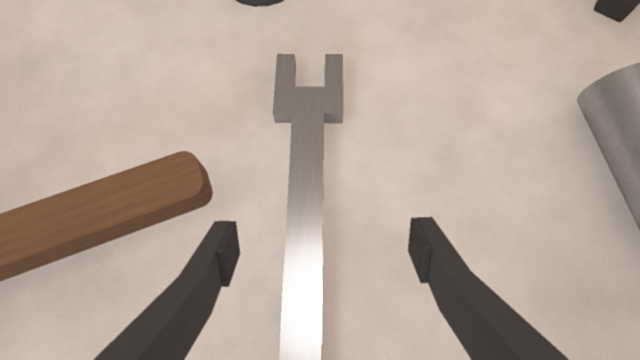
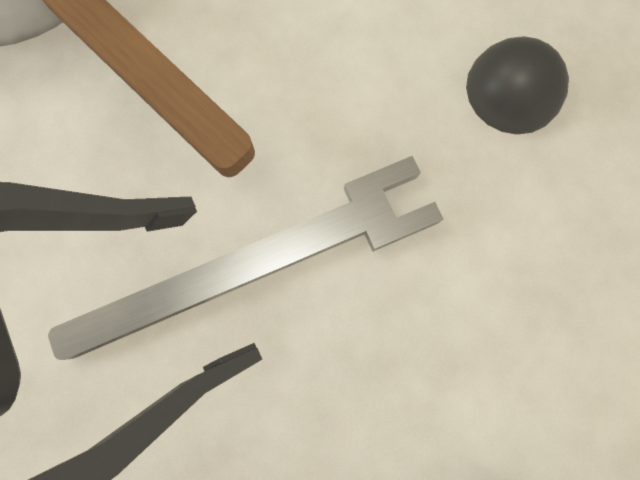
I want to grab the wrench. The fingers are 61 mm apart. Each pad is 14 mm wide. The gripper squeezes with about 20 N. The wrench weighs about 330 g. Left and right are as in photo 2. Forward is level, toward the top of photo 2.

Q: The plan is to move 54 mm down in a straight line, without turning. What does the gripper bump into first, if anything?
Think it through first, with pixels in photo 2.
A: Path of the gripper's tip: [217, 281] to [237, 291]
Height above the table: 49 mm to -5 mm
After 45 mm, a finger hits the table at [252, 352].
Answer: The table
